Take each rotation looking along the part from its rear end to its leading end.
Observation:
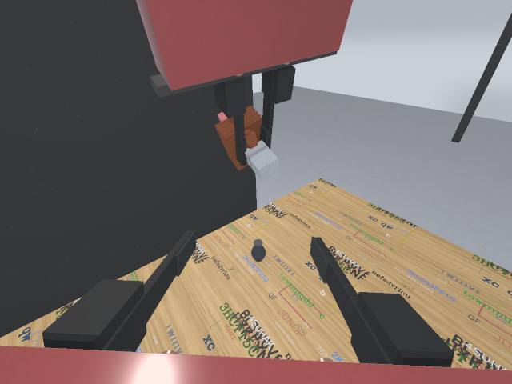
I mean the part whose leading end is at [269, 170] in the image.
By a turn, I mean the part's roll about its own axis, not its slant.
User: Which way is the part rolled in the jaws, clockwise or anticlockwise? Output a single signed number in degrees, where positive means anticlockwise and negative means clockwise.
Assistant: -13.9
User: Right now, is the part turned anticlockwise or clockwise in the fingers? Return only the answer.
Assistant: clockwise
